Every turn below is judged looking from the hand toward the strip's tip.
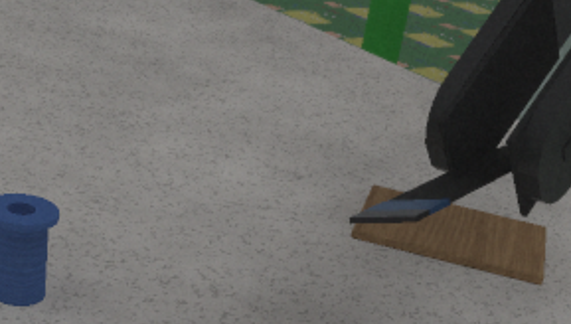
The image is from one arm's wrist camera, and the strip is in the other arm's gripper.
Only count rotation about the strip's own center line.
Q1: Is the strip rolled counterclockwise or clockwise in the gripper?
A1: Clockwise

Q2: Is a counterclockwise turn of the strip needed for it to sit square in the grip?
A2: Yes
